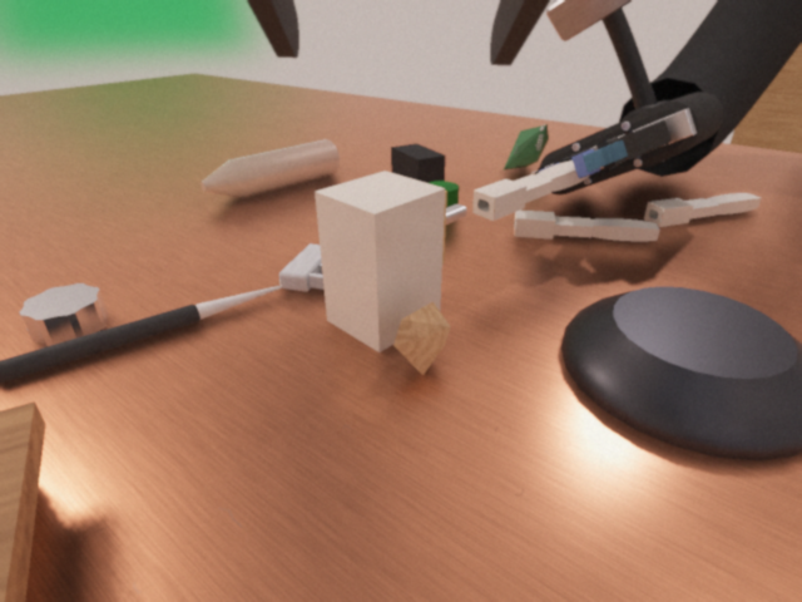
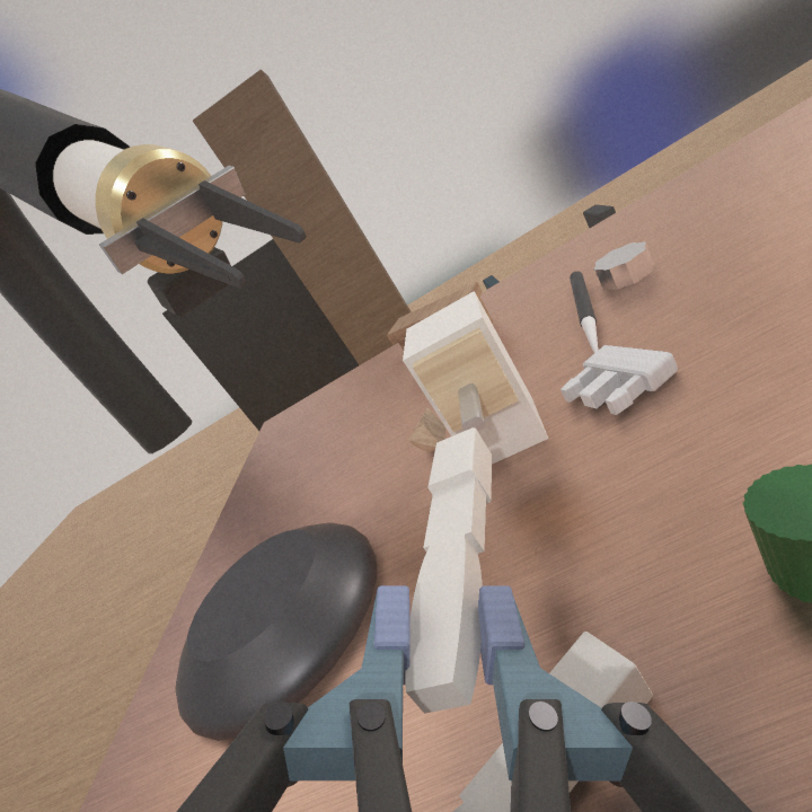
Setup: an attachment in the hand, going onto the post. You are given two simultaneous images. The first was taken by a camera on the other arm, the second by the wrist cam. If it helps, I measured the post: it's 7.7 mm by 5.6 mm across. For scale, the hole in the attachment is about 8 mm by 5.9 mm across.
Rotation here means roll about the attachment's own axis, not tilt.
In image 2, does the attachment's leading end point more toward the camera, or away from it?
away

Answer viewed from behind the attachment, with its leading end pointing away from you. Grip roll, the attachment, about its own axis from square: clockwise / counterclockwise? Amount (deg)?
counterclockwise, 31°
